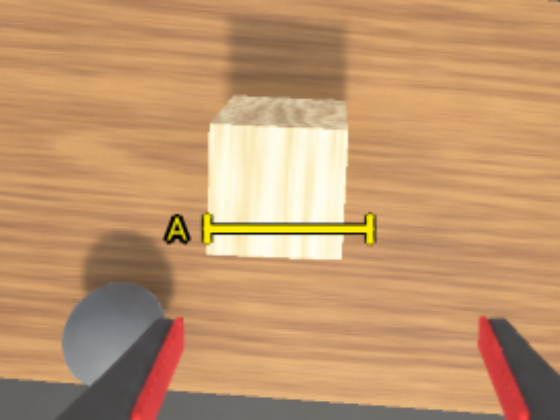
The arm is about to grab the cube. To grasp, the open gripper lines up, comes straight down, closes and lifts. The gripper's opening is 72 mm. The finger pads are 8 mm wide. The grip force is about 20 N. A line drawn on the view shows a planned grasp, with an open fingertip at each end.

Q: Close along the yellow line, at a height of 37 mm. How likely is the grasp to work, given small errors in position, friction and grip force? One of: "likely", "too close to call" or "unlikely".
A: likely
